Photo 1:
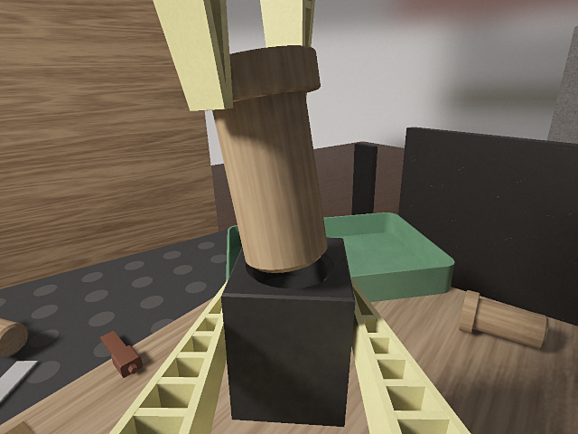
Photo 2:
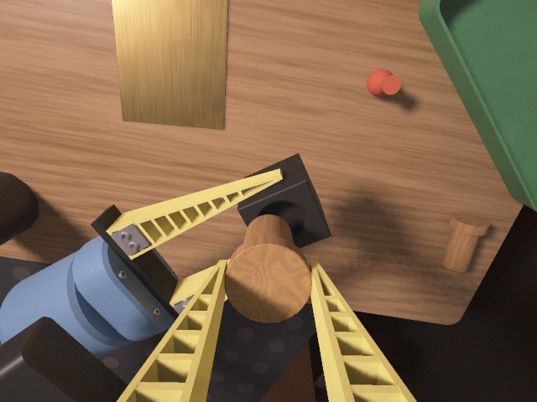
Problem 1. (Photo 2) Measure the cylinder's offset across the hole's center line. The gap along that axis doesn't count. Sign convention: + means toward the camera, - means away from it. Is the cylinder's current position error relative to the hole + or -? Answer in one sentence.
The error is -.

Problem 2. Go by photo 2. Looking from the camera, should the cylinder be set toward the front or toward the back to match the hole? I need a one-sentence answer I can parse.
It should be set toward the front.

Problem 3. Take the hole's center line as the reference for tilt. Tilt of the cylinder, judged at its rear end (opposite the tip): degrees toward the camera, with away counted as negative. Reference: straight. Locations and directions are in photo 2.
11°

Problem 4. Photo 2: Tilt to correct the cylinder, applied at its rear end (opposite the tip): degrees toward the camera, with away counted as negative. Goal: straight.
-11°

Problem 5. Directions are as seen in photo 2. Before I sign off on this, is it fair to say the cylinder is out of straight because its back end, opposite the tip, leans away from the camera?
No

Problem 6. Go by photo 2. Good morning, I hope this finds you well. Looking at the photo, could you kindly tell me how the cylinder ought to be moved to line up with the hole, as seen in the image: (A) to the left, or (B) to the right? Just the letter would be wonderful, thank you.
B

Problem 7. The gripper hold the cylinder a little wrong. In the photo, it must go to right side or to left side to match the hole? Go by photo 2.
Right side

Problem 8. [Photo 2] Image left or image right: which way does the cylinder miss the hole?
Image left
